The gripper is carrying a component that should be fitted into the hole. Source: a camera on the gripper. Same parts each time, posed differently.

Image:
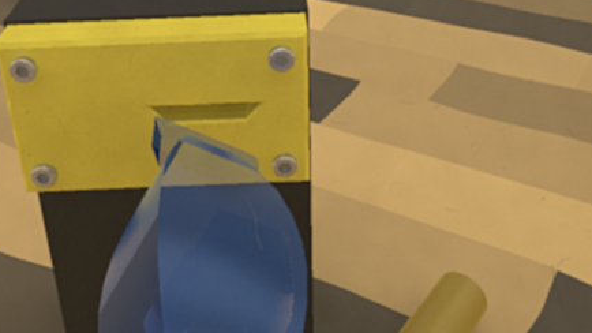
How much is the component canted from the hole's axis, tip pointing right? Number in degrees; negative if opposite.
-3
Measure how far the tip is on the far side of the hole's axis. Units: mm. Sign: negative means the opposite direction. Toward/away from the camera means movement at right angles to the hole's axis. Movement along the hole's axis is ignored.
0.0
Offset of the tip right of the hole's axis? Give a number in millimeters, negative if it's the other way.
+0.2
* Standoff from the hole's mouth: 10.6 mm

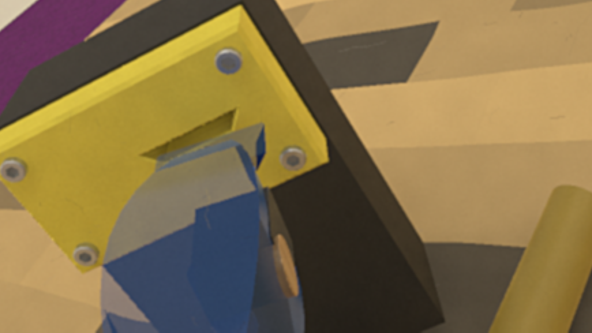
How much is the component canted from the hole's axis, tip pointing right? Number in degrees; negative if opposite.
-2
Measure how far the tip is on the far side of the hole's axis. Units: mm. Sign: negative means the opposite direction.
-3.3
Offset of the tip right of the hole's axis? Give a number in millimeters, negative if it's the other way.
+4.4
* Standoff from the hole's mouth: 5.4 mm

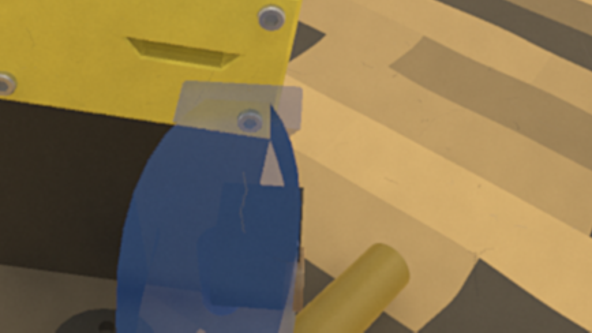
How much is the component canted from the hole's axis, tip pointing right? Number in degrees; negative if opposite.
+2
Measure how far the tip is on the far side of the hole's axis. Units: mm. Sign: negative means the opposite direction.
-2.7
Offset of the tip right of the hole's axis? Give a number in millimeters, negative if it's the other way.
+12.9
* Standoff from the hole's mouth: 12.2 mm

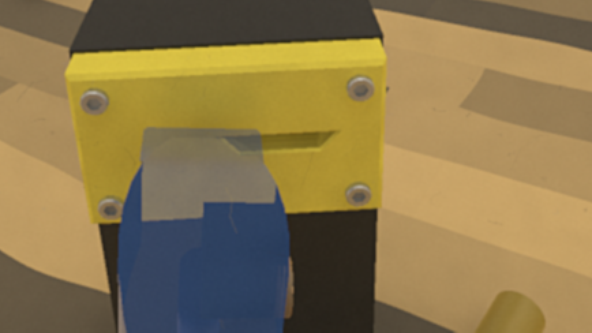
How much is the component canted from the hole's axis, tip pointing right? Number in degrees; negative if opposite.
-3
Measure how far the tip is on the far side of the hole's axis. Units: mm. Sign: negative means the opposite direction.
-5.1
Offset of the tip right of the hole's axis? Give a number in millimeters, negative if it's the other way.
-15.7
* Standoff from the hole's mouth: 4.1 mm
